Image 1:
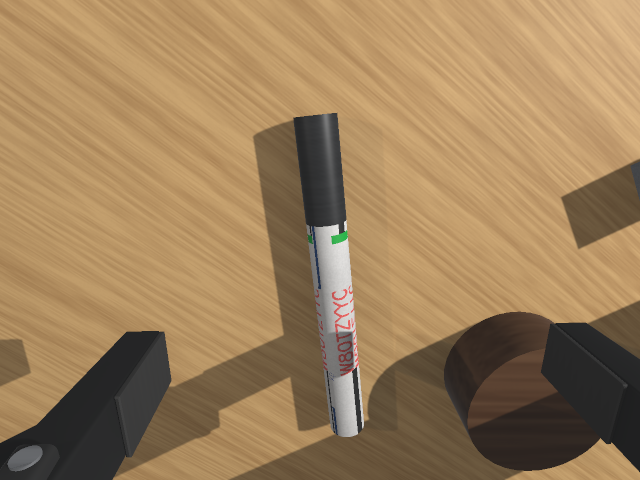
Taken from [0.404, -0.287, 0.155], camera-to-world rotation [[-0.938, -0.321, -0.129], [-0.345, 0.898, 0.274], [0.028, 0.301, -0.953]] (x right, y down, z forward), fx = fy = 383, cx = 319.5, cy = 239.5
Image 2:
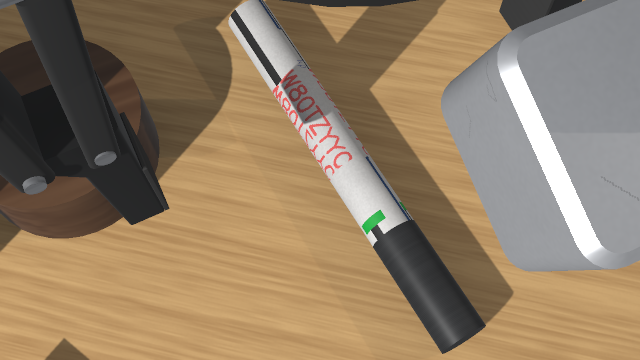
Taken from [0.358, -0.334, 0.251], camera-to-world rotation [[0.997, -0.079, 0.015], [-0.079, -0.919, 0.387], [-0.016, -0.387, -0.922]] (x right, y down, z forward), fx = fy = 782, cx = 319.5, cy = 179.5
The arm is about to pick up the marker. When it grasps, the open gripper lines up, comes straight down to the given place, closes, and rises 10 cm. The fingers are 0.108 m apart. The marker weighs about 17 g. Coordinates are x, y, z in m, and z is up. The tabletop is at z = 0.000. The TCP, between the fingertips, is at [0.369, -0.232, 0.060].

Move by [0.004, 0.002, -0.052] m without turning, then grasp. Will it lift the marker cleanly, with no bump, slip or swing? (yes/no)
yes

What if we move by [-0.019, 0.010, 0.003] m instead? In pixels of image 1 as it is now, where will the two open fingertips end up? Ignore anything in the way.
[223, 408] and [589, 399]

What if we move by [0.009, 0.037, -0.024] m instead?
[143, 392] and [435, 385]

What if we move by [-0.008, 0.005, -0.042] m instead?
[224, 309] and [494, 304]
